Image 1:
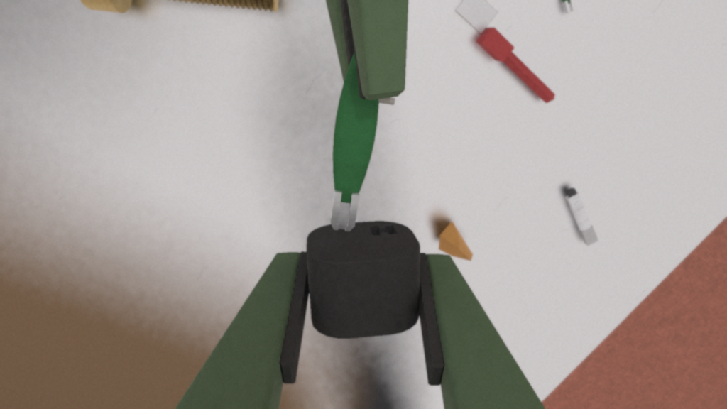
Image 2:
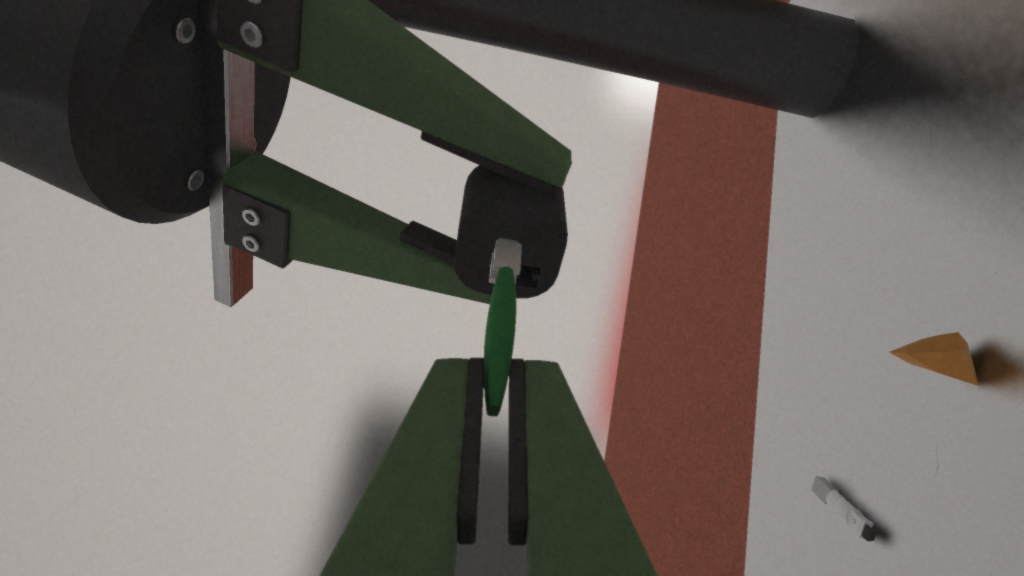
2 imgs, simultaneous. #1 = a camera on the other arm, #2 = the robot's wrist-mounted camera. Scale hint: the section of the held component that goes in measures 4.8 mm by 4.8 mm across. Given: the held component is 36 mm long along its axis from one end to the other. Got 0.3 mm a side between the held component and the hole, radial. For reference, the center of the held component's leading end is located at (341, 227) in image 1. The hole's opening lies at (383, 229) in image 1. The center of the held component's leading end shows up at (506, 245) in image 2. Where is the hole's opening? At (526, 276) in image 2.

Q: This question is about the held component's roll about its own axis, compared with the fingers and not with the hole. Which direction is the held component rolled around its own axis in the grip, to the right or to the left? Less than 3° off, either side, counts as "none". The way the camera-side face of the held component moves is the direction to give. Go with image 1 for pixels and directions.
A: Left

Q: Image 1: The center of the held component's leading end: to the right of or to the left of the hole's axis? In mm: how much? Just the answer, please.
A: Left, 9 mm

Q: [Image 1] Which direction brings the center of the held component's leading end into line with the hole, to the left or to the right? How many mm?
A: Right, 9 mm

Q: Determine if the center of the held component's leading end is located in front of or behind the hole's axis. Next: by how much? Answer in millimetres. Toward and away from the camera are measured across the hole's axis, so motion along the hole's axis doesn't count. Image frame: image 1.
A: In front, 7 mm

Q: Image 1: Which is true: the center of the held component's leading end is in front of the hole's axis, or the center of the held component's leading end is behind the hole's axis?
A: In front

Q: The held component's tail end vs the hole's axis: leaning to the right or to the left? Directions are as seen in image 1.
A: Right

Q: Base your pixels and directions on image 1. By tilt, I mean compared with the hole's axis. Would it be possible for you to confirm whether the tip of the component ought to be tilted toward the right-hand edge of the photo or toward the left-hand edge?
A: It ought to be tilted toward the right-hand edge.

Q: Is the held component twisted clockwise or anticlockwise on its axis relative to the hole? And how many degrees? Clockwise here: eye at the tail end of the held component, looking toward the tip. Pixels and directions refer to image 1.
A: Clockwise, 3.4°

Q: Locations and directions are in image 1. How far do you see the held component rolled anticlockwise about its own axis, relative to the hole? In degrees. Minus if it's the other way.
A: -3.4

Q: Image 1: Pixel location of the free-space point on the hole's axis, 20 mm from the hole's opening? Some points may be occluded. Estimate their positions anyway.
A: (382, 139)

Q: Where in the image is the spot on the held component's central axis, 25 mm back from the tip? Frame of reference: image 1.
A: (358, 104)

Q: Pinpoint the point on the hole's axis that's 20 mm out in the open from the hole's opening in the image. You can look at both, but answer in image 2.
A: (526, 345)

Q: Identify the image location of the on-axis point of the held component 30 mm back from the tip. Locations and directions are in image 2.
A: (496, 379)

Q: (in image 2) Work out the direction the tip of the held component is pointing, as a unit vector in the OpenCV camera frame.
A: [0.05, -0.75, 0.66]

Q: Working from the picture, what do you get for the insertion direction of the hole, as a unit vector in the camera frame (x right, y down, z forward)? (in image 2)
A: [0.02, -0.64, 0.77]

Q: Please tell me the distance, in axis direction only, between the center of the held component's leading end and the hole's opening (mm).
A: 3 mm

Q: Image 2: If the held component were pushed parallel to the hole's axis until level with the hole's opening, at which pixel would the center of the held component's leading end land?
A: (507, 235)

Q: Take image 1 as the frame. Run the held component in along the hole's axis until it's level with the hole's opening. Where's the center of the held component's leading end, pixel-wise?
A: (342, 242)

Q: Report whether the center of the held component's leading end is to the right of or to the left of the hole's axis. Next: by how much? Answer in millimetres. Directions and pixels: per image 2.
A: Left, 4 mm
